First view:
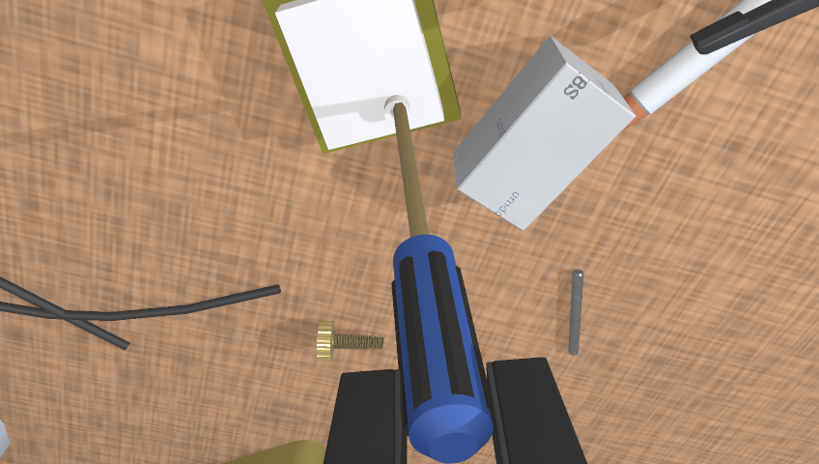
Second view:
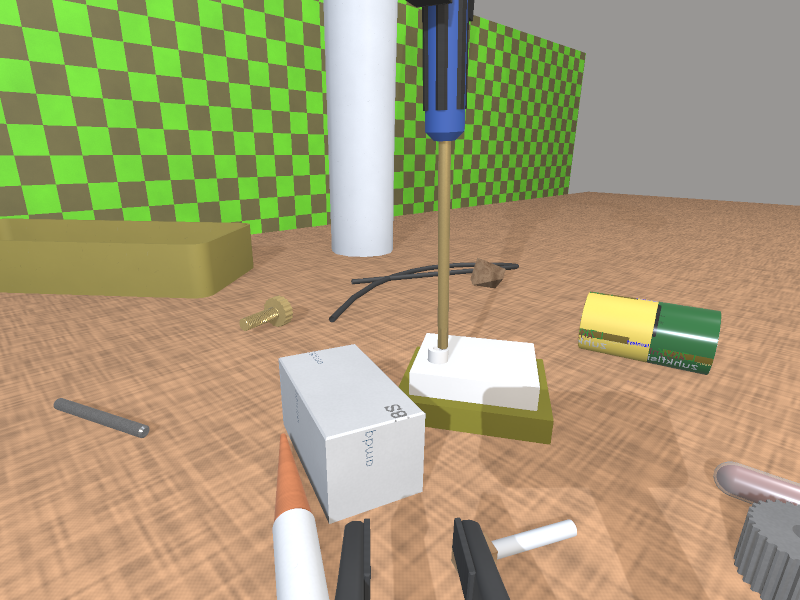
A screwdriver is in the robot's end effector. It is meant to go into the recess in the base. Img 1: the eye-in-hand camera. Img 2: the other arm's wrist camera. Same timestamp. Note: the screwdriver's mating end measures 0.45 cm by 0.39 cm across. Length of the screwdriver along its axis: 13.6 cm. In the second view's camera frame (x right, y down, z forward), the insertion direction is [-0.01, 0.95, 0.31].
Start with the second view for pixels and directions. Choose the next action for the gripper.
Tilt the screwdriver's rear end 5° away from the camera, pivoting on its tip. Twist it 10° counterclockwise, as seen from its rear end. Shift the screwdriver 2 mm left and 2 mm away from the camera. Then slide it straight in.
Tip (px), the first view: [399, 107]
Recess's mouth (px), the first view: [396, 112]
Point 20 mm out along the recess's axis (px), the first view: [394, 138]
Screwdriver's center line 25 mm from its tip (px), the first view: [404, 139]
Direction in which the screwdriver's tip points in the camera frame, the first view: [-0.08, -0.56, 0.83]
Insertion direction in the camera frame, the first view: [0.01, -0.56, 0.83]
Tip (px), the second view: [442, 347]
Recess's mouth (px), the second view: [438, 348]
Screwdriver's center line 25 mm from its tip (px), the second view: [443, 293]
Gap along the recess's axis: 1 mm
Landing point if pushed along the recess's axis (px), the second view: [442, 350]
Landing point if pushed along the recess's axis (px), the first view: [399, 106]
